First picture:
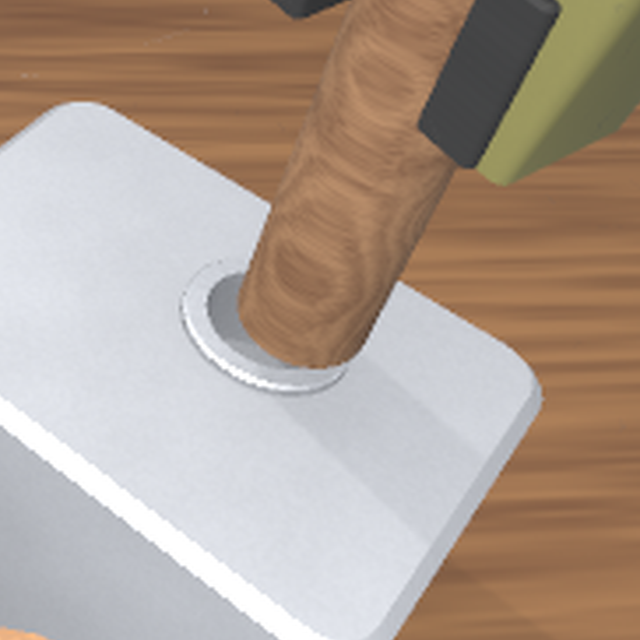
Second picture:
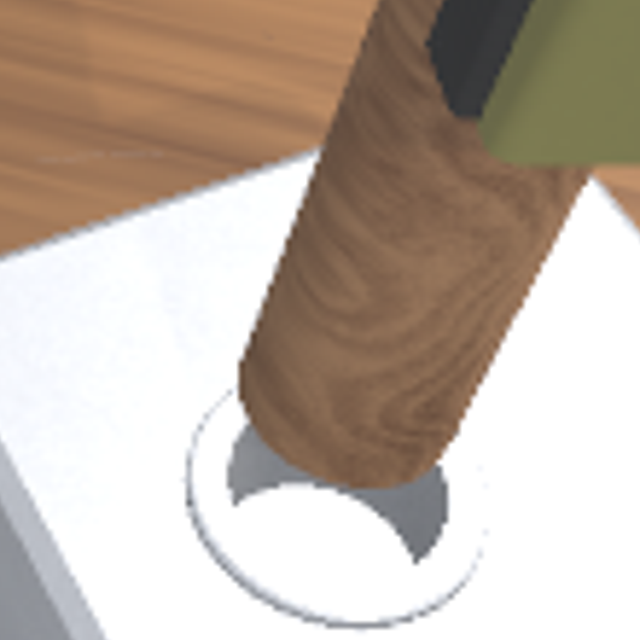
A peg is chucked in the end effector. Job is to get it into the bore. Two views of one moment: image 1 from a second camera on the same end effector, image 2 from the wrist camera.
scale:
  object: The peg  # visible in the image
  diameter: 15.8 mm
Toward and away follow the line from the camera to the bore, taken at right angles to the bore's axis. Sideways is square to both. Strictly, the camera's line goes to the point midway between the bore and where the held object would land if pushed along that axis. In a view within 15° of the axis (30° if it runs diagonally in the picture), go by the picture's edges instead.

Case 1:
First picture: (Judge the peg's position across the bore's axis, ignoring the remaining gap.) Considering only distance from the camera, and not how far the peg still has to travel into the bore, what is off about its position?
It is too close to the camera
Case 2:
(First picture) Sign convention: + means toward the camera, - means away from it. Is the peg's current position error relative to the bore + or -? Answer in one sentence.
The error is +.
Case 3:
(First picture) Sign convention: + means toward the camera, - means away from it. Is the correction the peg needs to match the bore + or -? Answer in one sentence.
The correction is -.
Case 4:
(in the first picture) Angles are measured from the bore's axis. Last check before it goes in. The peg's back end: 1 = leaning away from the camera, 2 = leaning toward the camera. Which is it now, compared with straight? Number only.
2
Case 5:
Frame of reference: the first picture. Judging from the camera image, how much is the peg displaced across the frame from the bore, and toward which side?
3.3 mm toward the right
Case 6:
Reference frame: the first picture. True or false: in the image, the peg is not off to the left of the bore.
True
